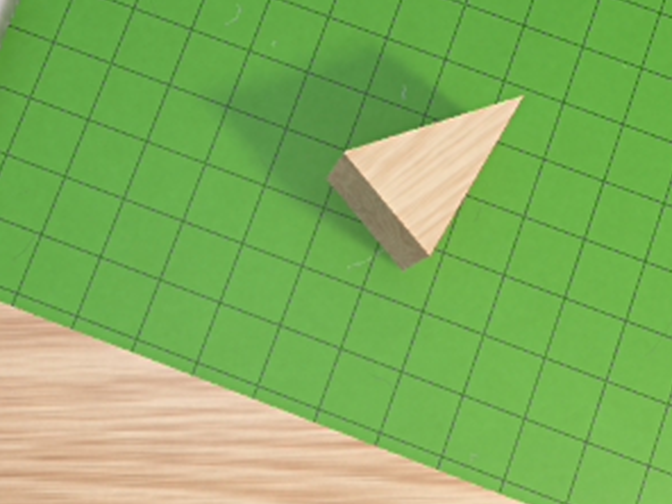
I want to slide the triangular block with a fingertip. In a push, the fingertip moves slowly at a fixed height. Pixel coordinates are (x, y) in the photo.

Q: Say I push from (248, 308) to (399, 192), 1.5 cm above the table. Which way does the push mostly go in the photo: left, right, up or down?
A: right

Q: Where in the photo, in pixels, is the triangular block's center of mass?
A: (417, 179)

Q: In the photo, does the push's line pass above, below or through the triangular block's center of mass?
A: Through it

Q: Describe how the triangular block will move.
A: It slides along with almost no turn.
